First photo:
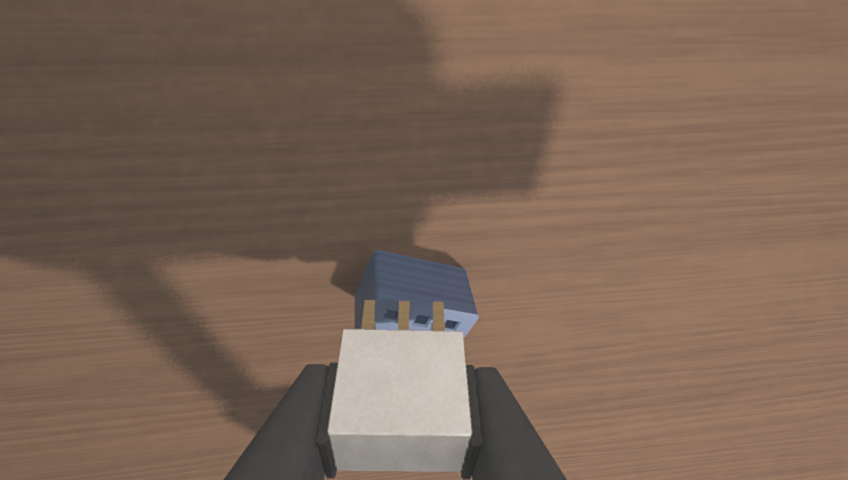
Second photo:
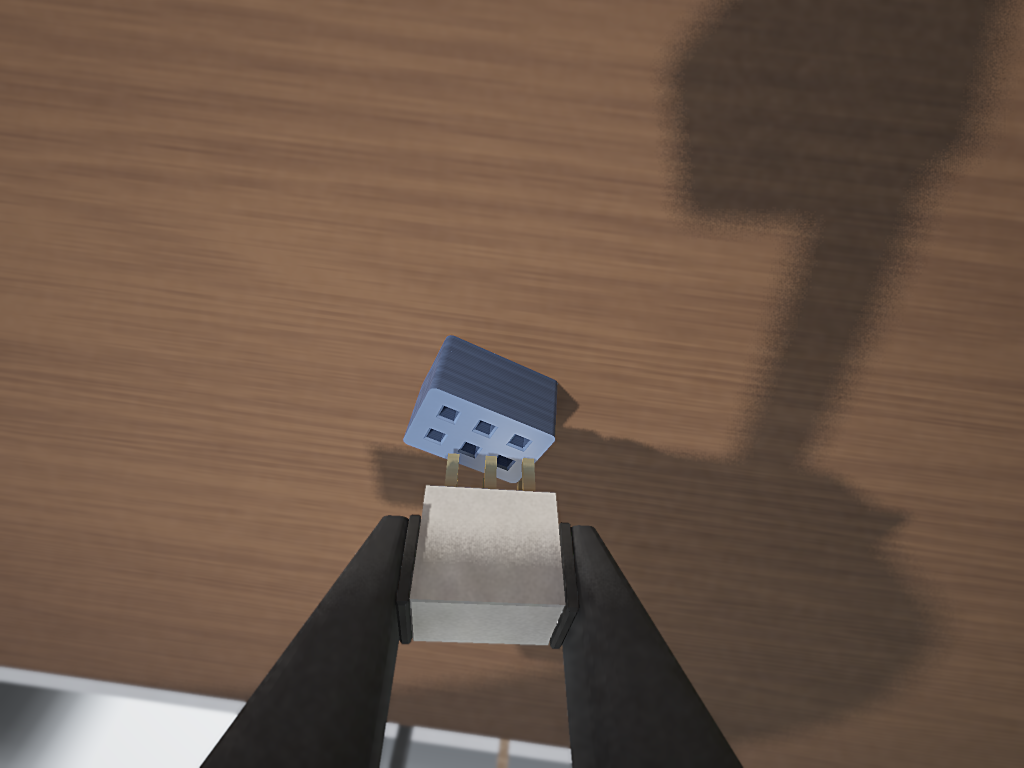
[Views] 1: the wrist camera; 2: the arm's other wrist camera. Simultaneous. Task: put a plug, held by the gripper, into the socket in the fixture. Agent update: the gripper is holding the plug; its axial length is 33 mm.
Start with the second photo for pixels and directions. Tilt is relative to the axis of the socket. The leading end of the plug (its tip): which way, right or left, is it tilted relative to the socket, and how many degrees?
Left, 6°
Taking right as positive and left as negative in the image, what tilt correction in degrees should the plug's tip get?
6°
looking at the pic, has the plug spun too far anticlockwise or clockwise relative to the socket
anticlockwise
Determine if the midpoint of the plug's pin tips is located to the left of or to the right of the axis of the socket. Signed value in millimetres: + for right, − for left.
3.8
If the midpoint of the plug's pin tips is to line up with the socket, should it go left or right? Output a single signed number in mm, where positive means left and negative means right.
3.8
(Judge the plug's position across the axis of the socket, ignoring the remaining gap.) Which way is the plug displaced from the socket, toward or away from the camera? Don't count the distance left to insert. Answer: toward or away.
away
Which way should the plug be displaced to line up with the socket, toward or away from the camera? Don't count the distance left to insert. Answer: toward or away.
toward
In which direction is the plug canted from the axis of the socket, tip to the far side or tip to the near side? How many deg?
Far side, 2 deg
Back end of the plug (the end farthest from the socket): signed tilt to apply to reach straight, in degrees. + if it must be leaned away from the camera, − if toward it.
2°
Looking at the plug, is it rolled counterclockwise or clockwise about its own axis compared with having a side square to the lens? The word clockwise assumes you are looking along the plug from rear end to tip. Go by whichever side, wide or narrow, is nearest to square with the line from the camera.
Clockwise
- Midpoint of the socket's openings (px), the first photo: [416, 330]
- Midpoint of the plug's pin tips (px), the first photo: [403, 314]
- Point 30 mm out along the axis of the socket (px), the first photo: [431, 448]
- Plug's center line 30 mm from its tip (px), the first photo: [400, 440]
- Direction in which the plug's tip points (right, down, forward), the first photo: [-0.01, -0.67, 0.74]
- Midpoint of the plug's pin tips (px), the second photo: [489, 470]
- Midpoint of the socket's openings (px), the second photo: [477, 440]
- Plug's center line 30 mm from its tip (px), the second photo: [485, 609]
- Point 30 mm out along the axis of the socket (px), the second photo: [449, 578]
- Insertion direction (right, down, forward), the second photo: [0.10, -0.68, 0.73]
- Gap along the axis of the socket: 1.3 mm
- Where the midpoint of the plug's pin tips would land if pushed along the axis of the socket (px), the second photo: [490, 466]
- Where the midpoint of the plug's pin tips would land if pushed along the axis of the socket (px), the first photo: [403, 310]
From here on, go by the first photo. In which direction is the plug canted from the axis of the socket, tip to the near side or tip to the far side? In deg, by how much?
Near side, 1 deg
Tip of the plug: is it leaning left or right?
Right.
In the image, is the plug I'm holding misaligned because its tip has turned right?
Yes
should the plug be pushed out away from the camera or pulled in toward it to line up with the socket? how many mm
pushed out away from the camera, 8.7 mm
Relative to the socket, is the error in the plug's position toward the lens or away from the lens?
Toward the lens
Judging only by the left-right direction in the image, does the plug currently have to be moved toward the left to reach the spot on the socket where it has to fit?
No
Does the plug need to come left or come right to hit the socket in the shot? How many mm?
Right, 2.6 mm
